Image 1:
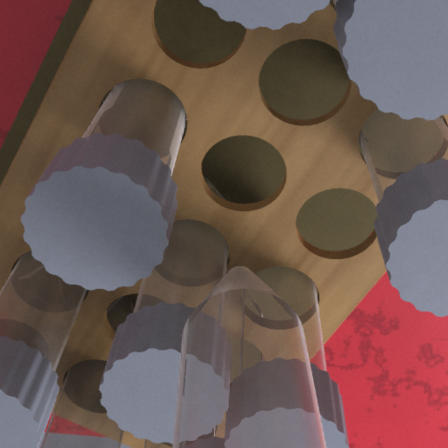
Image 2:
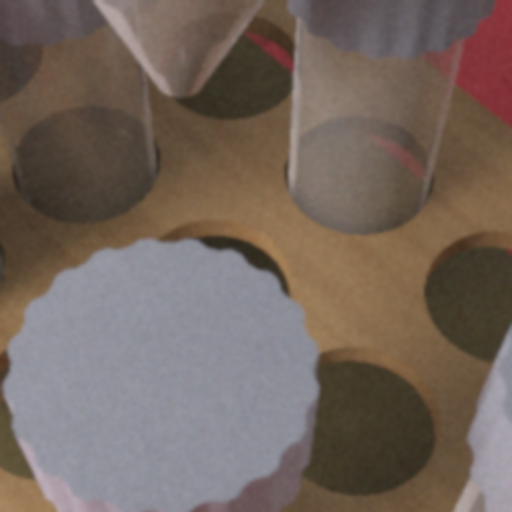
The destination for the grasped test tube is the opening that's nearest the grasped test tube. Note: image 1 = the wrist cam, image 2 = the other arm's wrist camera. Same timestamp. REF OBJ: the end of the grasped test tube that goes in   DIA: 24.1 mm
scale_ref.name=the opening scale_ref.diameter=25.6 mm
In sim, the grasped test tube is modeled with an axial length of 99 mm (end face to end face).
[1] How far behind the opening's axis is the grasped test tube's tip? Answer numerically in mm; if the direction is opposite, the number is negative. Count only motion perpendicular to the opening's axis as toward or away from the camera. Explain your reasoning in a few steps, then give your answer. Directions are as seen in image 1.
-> Image 1: tip at (239, 277), opening at (243, 174)
Image 2: tip at (179, 77), opening at (213, 283)
Let g be the gap along the axis, d the offset away from image 1's camera, and s the offset to the right in image 1
s ≈ 0.5 mm
In image 1 it looks 23.6 mm out along the axis: 0.49 g + 0.87 d = 23.6
In image 2 it looks -2.7 mm across the axis (right is positive): -0.92 d - 0.4 s = -2.7
Solving: g = 43.3 mm, d = 2.7 mm
=> 2.7
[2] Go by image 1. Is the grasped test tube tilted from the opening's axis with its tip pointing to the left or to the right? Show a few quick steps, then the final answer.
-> Tip at (239, 277)
30 mm back along its center line: (244, 371)
If it were straight, that would be at (234, 381)
The difference has a component of 9.5 px to the right
At about 5.4 px/mm, that's 9.5 / 5.4 = 1.8 mm
Its tail end leans asin(1.8 / 30) = 3° that way, so its tip points to the left
=> left
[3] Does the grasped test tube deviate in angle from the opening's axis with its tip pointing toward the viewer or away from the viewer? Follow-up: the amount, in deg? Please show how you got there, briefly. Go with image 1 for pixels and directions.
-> If it were straight, the grasped test tube would be seen about 38° from end-on
It's seen about 34° from end-on
Its tail end leans 38 - 34 = 4° toward the viewer, so its tip points away from the viewer
=> away, 4°
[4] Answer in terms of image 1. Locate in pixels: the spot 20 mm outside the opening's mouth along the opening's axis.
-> (241, 211)
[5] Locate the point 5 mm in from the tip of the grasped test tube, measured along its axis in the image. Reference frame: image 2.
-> (179, 48)
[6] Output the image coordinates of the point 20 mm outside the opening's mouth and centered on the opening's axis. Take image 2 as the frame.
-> (208, 204)
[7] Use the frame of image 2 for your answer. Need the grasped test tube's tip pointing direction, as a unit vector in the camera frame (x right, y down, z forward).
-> [-0.05, 0.31, 0.95]
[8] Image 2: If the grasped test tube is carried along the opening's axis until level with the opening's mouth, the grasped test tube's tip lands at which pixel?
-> (196, 281)
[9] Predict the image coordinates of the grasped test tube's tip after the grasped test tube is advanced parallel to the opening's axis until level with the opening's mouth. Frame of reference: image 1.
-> (244, 182)
